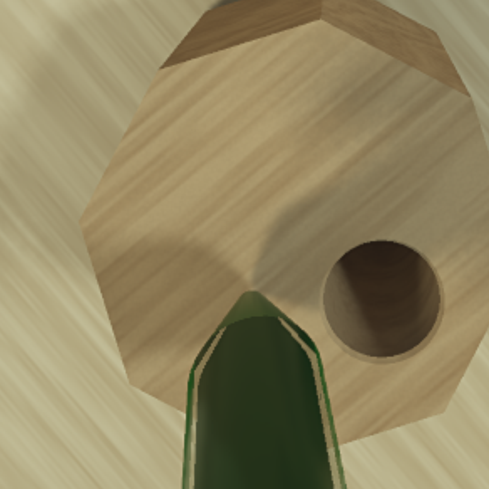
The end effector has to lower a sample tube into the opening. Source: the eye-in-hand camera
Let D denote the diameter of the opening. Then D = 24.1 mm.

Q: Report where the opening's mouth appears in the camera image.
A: [381, 301]

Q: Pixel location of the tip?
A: [251, 304]

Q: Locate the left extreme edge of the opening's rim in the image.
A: [323, 299]

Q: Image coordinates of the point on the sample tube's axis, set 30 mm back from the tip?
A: [259, 429]

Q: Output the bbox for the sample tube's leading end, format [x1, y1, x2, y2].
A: [236, 290, 265, 319]

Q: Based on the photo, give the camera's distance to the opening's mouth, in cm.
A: 17.2 cm

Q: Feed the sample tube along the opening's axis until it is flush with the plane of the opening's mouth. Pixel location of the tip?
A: [254, 287]

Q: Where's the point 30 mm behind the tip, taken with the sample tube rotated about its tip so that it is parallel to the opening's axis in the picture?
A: [227, 428]

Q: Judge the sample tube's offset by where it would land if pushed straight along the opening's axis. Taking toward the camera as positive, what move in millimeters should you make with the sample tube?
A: -1.7 mm

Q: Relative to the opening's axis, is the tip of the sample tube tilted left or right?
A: Left

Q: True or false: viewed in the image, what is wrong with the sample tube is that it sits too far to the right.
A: False

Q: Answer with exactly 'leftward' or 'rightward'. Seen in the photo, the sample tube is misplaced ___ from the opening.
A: leftward

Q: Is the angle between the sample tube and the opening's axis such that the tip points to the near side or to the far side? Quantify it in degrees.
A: 0°

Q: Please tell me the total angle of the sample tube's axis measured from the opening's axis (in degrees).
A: 9°
